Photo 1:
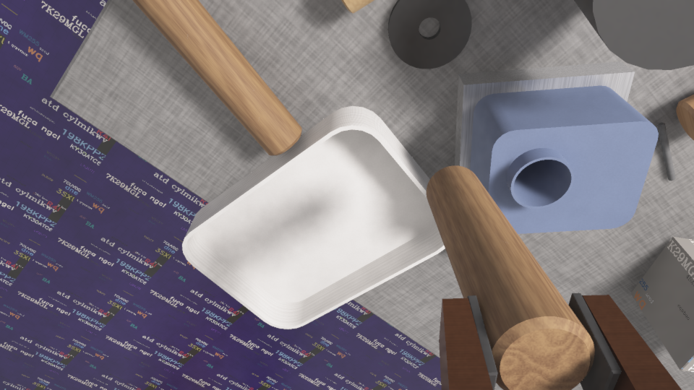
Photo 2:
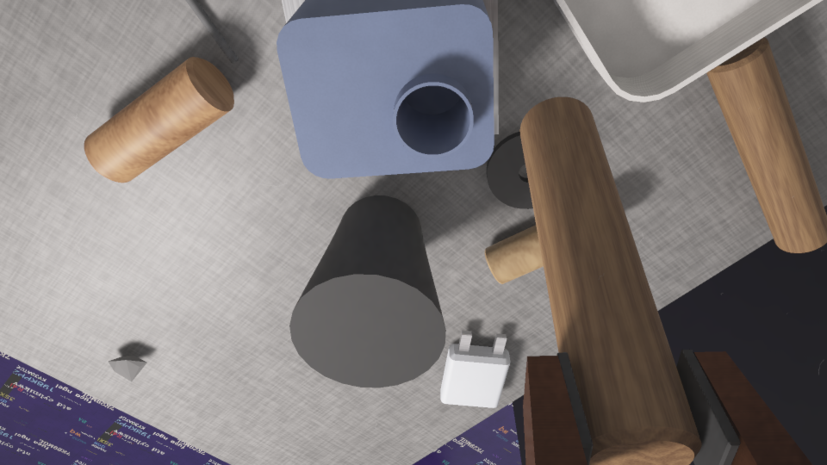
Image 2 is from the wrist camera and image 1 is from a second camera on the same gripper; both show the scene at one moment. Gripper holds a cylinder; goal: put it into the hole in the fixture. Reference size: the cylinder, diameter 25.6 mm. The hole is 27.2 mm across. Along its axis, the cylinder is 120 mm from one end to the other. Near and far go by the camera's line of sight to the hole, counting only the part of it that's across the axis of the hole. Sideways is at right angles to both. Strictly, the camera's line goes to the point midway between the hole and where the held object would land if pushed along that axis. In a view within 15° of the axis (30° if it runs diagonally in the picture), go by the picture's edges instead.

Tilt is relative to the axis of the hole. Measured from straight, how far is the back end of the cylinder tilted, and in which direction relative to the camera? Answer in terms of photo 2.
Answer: 12.1°, away from the camera
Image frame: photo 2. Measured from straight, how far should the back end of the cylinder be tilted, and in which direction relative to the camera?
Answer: 12.1°, toward the camera
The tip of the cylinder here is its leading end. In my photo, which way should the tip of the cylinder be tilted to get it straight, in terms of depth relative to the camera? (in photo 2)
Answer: Away from the camera
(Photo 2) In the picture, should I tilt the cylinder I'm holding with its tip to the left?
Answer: Yes
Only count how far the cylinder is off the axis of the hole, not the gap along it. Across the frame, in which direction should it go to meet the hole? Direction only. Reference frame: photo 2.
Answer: left
